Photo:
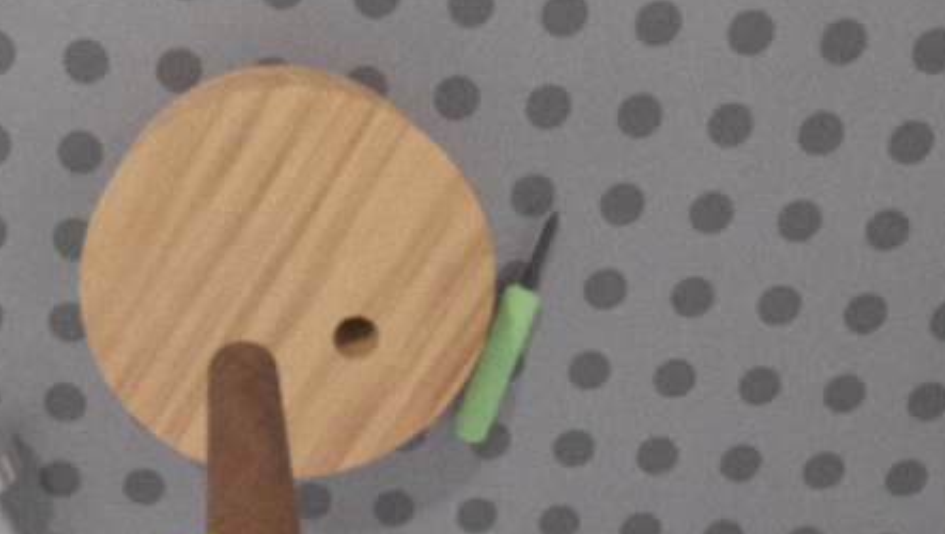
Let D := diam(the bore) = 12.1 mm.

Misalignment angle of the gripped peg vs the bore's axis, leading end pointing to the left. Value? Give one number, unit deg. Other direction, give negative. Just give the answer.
+1.1
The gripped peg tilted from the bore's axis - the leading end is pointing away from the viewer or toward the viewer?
toward
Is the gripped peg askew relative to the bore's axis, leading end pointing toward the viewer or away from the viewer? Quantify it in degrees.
toward, 4.1°
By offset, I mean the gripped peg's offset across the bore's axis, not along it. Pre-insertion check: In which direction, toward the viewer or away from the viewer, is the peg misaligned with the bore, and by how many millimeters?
Toward the viewer, 41 mm
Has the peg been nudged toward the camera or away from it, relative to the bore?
Toward it
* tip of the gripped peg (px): (242,372)
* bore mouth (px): (356,338)
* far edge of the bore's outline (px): (360,359)
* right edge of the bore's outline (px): (379,334)
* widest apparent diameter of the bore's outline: 48 px
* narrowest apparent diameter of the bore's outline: 44 px
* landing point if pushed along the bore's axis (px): (242,203)
